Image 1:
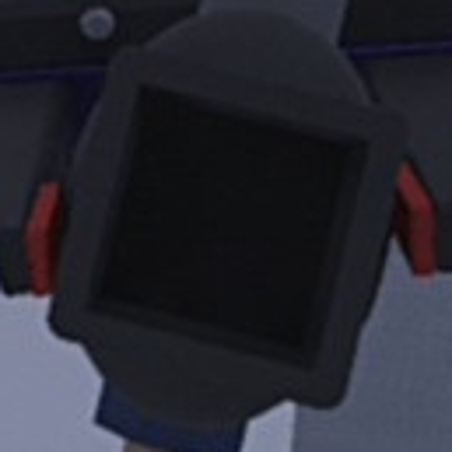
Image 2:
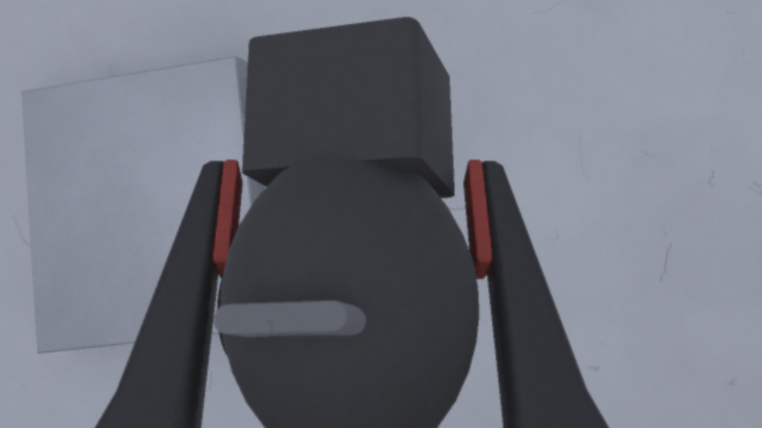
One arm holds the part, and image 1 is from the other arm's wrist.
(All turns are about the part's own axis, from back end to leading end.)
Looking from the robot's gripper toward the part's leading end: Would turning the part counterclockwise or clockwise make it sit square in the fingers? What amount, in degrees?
18° clockwise

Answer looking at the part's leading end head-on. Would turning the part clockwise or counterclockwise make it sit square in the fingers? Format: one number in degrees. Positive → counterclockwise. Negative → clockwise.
18
